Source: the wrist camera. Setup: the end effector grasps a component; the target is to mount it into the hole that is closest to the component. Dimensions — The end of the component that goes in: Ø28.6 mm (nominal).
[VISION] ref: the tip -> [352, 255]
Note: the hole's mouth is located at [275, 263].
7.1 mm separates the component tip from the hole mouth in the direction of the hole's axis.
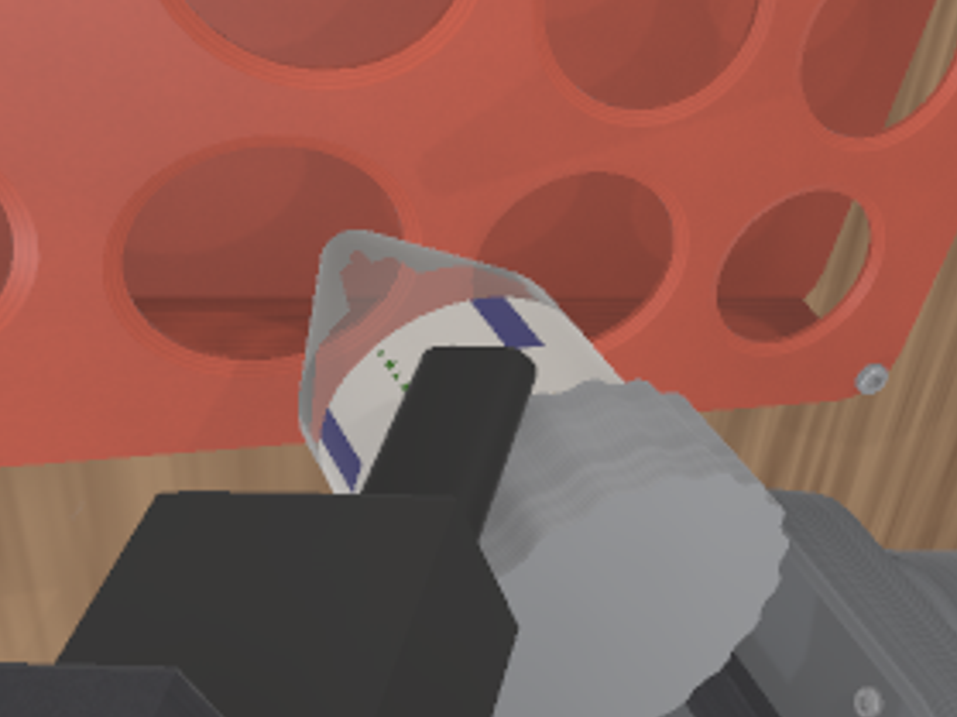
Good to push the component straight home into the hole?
No. Tilt the component's back end 4° left, pivoting on its tip. Move the component 8 mm left and 2 mm away from the camera. Then guide it straight in.
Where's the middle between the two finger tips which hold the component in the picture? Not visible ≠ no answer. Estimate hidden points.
[540, 498]
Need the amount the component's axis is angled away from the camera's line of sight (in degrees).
37°
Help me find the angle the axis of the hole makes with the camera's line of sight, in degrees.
35°
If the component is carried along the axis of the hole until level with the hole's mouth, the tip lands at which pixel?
[335, 224]
